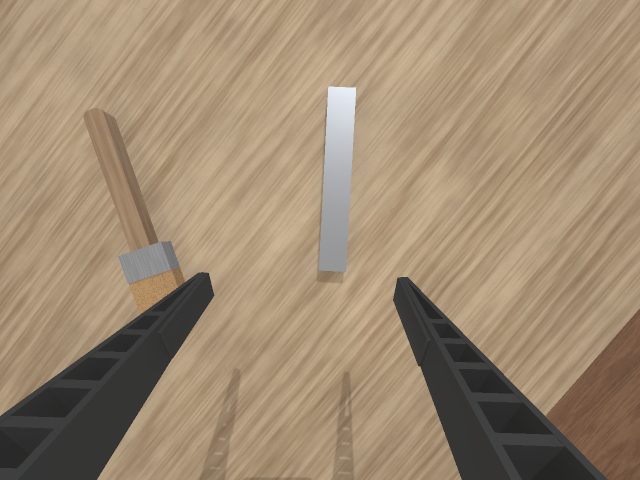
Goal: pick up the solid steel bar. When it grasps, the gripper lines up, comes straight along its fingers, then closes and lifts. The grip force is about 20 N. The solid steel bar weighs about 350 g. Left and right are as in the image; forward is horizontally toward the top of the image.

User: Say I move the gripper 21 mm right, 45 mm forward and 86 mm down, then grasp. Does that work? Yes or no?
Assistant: Yes

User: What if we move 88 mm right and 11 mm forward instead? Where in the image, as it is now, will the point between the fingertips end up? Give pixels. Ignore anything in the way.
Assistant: (480, 265)

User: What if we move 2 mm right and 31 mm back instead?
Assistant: (306, 348)
